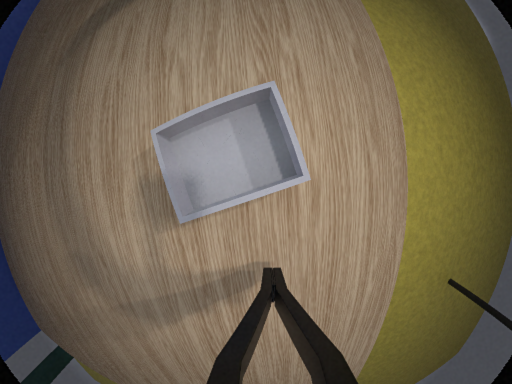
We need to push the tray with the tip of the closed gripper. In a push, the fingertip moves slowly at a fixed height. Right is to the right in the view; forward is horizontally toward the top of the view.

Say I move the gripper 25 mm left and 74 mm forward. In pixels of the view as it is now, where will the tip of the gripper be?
(237, 181)

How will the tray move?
It slides along with almost no turn.

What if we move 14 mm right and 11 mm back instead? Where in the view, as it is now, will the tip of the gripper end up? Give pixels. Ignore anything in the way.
(288, 286)

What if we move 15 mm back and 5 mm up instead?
(271, 294)

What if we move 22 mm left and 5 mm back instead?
(244, 281)
